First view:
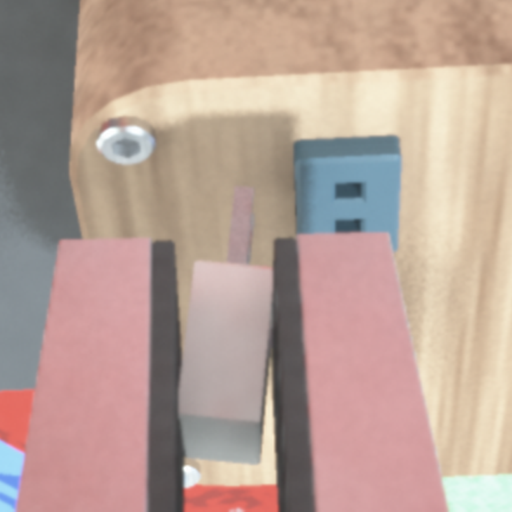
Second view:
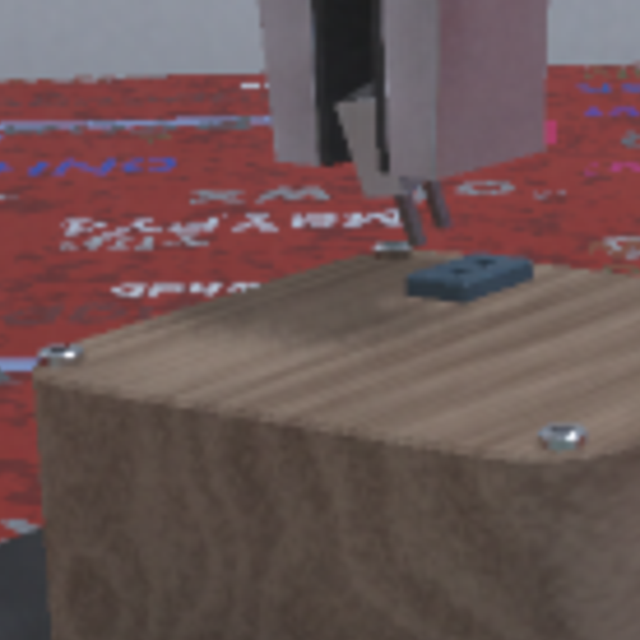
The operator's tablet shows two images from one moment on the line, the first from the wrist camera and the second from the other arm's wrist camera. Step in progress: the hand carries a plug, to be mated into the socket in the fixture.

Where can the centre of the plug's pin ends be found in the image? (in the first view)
[244, 203]

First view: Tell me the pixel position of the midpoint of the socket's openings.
[348, 211]

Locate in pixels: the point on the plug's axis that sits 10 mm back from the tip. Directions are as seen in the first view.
[232, 321]

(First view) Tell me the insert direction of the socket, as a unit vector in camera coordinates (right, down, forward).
[-0.01, -0.70, 0.71]

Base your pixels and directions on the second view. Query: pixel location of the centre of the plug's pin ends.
[431, 236]

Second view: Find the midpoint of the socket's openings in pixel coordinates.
[469, 266]

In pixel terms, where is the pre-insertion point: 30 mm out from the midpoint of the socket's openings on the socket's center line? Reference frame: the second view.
[459, 11]

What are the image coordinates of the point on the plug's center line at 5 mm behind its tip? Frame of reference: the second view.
[419, 197]

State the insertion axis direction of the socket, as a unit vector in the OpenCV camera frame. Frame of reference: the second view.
[0.01, 0.97, 0.22]

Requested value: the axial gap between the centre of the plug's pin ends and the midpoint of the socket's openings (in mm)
1.9

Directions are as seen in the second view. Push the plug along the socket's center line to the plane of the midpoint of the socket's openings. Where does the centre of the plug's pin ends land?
[432, 251]

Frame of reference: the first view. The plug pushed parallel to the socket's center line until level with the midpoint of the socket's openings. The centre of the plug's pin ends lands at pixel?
[244, 185]

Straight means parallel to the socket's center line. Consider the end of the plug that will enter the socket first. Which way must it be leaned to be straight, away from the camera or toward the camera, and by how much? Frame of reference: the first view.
Away from the camera, 13°

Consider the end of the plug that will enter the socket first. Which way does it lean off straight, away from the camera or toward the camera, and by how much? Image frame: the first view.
Toward the camera, 13°

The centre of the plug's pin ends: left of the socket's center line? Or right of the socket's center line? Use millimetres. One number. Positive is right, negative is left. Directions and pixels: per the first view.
-8.5

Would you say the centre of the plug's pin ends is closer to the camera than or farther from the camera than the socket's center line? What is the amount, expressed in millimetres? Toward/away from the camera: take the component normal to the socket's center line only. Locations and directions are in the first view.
4.5 mm closer

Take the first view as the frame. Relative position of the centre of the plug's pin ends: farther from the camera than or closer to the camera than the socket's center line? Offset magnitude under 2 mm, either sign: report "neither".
Closer

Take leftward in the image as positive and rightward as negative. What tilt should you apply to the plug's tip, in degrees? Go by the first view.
8°

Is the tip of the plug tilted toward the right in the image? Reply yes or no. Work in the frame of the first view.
yes
